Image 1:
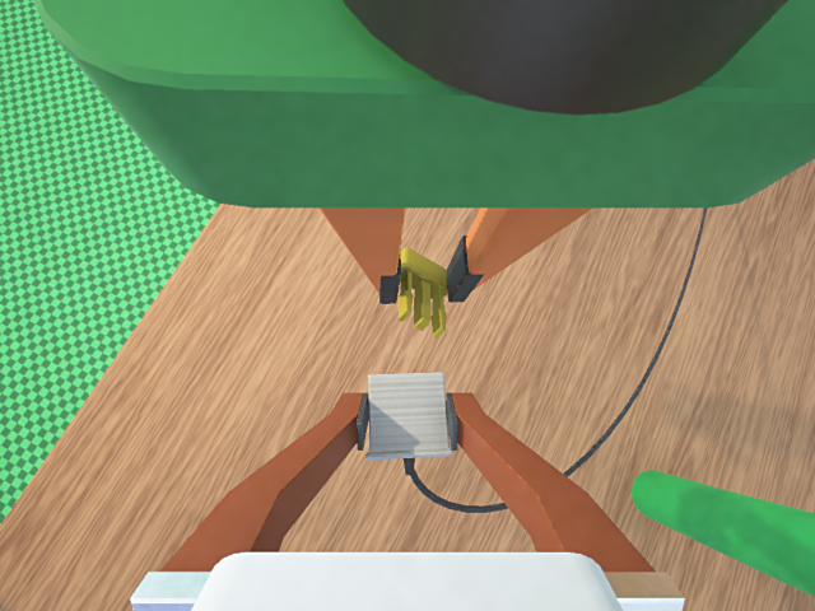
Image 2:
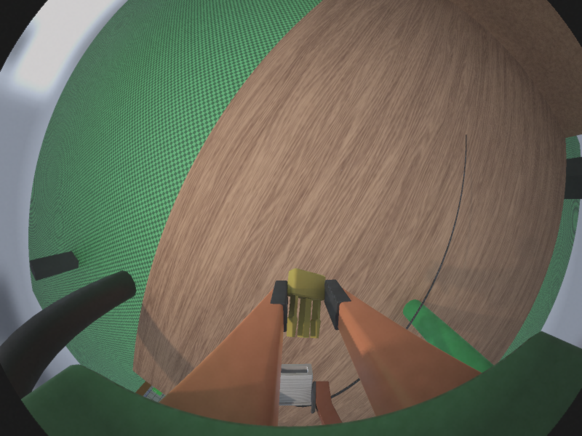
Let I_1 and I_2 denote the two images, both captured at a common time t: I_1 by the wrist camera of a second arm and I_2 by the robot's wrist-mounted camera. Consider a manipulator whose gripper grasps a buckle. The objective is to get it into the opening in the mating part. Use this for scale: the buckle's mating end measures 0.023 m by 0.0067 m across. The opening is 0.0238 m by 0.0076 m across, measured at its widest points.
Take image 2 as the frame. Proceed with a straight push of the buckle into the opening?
Not yet. Tilt the buckle's rear end 5° left and 28° closer to the camera, pivoting on its leading end. Roll it 30° clockwise, as seen from its rear end. Move the buckle 9 mm left and 6 mm closer to the camera. Then push it straight in.
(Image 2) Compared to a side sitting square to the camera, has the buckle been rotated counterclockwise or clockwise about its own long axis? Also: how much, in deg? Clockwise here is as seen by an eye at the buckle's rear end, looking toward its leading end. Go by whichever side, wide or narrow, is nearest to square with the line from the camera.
counterclockwise, 35°
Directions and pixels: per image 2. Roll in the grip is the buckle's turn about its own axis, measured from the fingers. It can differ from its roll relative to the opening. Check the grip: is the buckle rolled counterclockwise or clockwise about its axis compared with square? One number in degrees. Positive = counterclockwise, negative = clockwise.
32
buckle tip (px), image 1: [422, 325]
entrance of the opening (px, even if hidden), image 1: [405, 376]
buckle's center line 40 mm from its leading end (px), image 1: [422, 269]
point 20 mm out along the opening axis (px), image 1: [403, 328]
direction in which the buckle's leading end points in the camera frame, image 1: [-0.02, 0.67, -0.74]
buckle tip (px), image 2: [302, 337]
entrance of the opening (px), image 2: [289, 369]
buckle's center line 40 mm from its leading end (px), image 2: [307, 279]
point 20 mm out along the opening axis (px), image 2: [289, 345]
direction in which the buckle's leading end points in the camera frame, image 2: [-0.08, 0.85, -0.53]
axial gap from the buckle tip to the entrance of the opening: 23 mm
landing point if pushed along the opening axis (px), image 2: [302, 364]
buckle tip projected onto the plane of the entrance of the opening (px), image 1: [425, 377]
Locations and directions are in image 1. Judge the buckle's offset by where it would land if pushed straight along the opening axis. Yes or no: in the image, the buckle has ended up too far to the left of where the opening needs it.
No
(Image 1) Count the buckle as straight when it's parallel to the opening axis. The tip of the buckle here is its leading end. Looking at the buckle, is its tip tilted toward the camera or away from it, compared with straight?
toward
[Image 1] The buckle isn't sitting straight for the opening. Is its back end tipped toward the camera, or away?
Away
